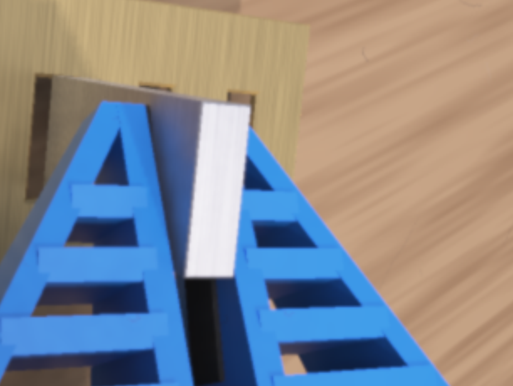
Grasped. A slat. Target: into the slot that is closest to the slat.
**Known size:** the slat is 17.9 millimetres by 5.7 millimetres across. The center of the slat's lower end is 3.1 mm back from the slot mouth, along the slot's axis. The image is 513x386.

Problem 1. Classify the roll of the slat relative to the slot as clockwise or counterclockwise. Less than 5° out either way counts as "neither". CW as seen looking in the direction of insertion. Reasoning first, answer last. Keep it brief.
Across its tip, its midline runs from [60, 193] to [70, 76]
Matched to the slot, that would run from [60, 193] to [70, 76]
So it's rolled about 0°
So: neither

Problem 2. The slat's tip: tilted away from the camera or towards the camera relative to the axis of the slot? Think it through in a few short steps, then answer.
Tip at [65, 135]
50 mm back along its center line: [204, 186]
If it were straight, that would be at [283, 187]
The difference has a component of 70.1 px towards the camera
At about 7.06 px/mm, that's 70.1 / 7.06 = 9.9 mm
Its back end leans asin(9.9 / 50) = 11° that way, so its tip points away from the camera
So: Away

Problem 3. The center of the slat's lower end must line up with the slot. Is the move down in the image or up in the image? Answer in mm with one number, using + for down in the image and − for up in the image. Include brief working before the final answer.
Tip at [65, 135], slot at [52, 139]
Gap along the axis ≈ 3.1 mm
Pushed straight in, it lands at [55, 132]
Its miss has a component of 7.2 px up in the image
Scale that way ≈ 6.45 px/mm
Offset = 7.2 / 6.45 = 1.1 mm
So: 1.1

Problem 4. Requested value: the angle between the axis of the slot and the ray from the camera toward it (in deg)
28°

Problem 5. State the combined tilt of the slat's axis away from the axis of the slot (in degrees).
12°
